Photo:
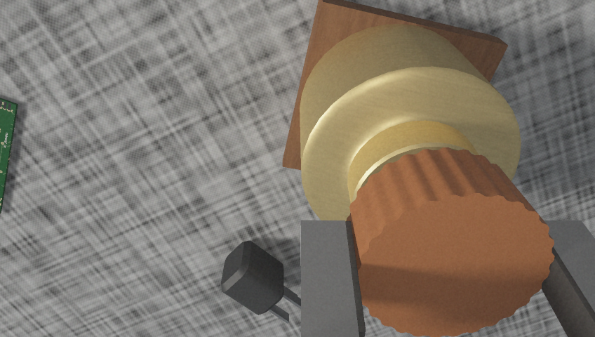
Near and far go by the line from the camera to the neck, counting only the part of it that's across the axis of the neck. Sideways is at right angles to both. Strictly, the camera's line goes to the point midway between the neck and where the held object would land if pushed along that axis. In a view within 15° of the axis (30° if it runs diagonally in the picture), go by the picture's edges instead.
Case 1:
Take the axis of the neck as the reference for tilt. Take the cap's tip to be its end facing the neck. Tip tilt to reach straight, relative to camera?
2.6° toward the camera.

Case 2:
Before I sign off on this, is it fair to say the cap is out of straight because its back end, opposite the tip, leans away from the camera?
No

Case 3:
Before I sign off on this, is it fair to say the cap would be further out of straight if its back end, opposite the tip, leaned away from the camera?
No

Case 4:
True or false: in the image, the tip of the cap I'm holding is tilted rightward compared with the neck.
False

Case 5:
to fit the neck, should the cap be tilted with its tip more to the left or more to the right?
right

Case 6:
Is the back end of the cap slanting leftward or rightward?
It slants rightward.
